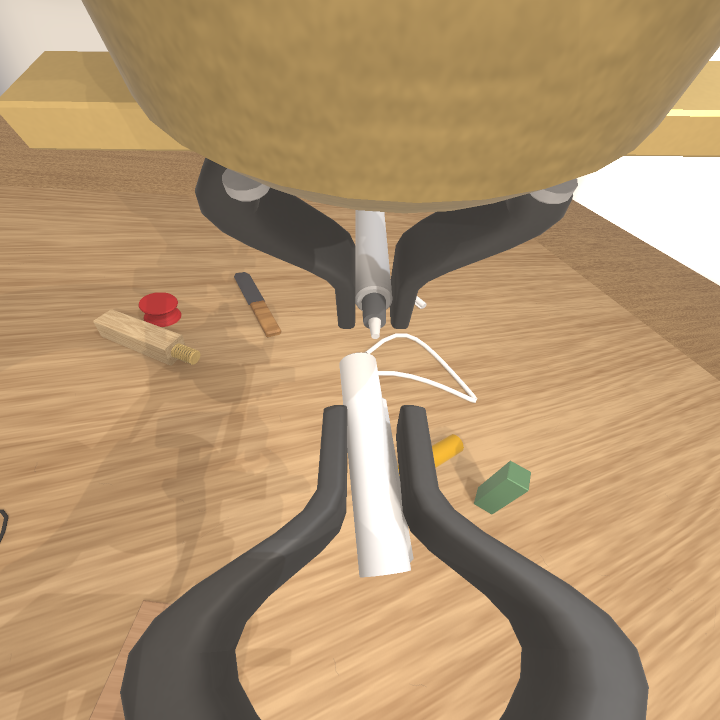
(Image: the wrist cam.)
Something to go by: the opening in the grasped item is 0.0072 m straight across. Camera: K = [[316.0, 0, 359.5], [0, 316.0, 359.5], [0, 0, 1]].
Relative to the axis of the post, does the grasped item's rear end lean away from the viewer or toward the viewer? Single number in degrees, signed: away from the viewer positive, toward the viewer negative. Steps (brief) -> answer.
If it were straight, the grasped item would be seen about 54° from end-on
It's seen about 59° from end-on
Its rear end leans 59 - 54 = 5° away from the viewer, so its leading end points toward the viewer
=> 5

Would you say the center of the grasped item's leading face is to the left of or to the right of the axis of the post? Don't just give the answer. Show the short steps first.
Leading end at (357, 361), post at (375, 336)
Gap along the axis ≈ 5.2 mm
Pushed straight on, it lands at (357, 345)
Its miss has a component of 17.9 px to the left
Scale that way ≈ 3.9 px/mm
Offset = 17.9 / 3.9 = 4.6 mm
=> Left

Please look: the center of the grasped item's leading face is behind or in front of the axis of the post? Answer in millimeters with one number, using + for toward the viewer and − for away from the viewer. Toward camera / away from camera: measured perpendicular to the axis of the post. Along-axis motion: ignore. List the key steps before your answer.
Leading end at (357, 361), post at (375, 336)
Gap along the axis ≈ 5.2 mm
Pushed straight on, it lands at (357, 345)
Its miss has a component of 9.1 px away from the viewer
Scale that way ≈ 2.48 px/mm
Offset = 9.1 / 2.48 = 3.7 mm
=> -3.7

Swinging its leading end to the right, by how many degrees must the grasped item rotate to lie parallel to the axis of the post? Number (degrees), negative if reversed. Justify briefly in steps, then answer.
Leading end at (357, 361)
30 mm back along its center line: (374, 487)
If it were straight, that would be at (357, 486)
The difference has a component of 16.1 px to the right
At about 5.02 px/mm, that's 16.1 / 5.02 = 3.2 mm
Its rear end leans asin(3.2 / 30) = 6° that way, so its leading end points to the left
=> 6
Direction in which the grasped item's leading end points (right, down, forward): [-0.11, -0.84, 0.52]
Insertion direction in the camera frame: [-0.01, -0.81, 0.59]
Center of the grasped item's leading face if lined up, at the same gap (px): (376, 352)
